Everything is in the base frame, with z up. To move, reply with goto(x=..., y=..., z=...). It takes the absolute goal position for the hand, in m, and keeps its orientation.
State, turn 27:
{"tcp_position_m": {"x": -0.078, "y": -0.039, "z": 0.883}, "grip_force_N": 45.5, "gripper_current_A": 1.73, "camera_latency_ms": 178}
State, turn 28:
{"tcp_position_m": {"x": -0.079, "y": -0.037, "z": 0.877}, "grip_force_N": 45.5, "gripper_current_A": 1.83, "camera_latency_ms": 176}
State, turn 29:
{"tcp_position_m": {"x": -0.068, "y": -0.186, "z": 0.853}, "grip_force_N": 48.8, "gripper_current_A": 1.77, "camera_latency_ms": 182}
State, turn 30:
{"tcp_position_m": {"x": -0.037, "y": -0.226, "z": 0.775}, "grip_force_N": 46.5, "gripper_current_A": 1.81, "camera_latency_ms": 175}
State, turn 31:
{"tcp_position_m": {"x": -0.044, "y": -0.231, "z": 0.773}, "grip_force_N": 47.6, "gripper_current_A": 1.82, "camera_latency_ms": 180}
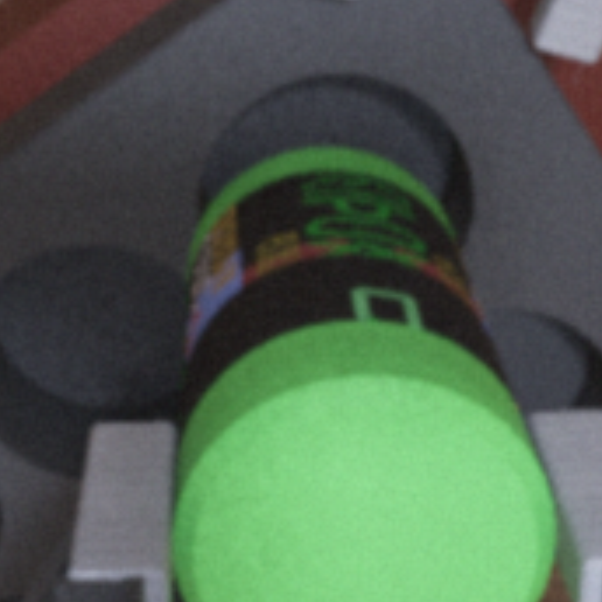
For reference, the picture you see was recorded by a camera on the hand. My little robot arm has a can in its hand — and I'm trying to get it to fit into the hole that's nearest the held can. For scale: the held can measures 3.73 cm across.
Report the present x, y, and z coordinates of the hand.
{"x": -0.044, "y": -0.231, "z": 0.773}
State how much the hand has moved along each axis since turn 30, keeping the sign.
{"x": -0.007, "y": -0.005, "z": -0.002}
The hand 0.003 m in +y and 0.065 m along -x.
goto(x=-0.109, y=-0.228, z=0.773)
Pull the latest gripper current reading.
1.82 A
